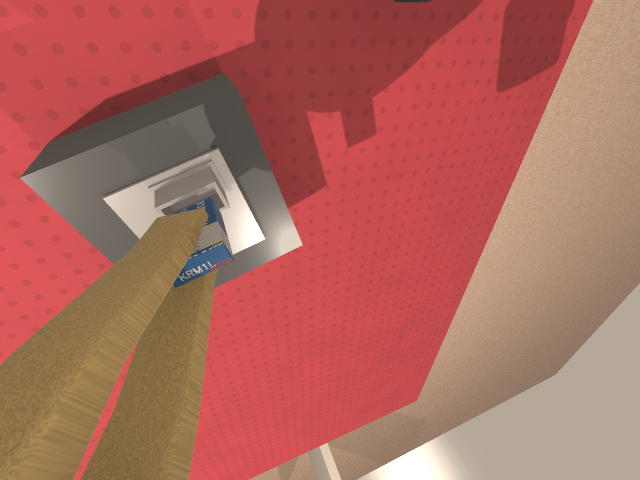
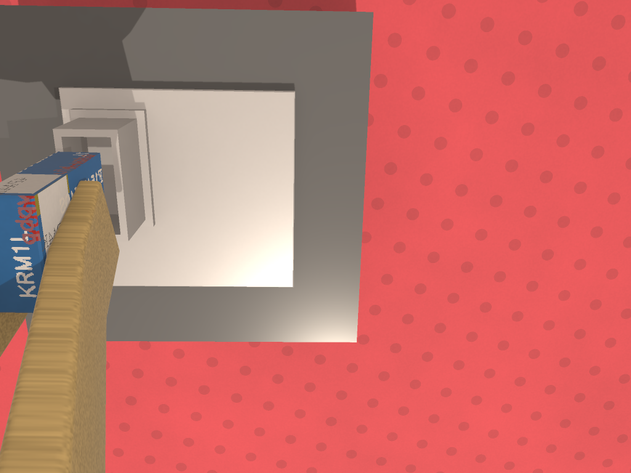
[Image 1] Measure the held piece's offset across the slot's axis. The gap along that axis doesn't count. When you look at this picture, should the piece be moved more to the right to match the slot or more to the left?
right

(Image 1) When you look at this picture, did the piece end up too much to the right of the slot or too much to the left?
left
